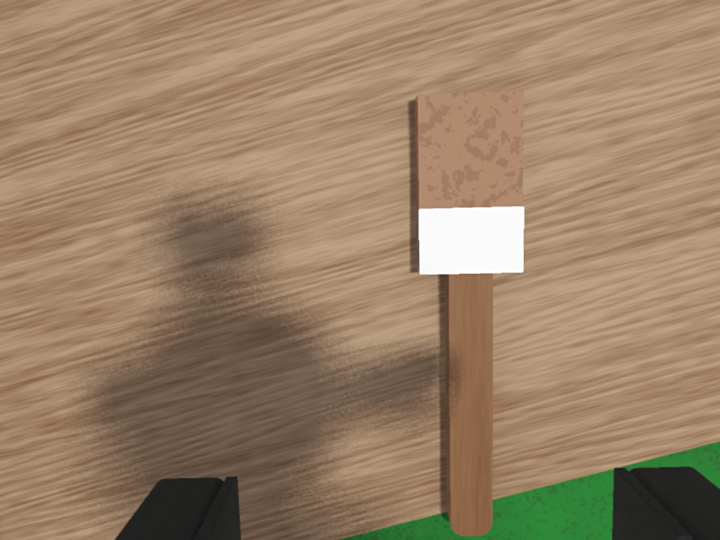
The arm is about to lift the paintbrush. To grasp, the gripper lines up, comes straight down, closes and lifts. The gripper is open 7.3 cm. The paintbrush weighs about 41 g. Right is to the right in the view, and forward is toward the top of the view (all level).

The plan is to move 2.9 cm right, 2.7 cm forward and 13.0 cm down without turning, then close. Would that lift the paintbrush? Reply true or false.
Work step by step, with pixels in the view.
Open fingertips: (376, 283) and (551, 279)
Their height above the table: 0.5 cm
Way in: clear.
The fingers overlap it by 0.8 cm from their tips.
Width at the pads: 4.1 cm
Once gripped, the pads press on it head-on.
Weight: about 41 g
Center of mass: (468, 281), 0.2 cm horizontally from the middle of where it's gripped
The pads can hold that.
Answer: true
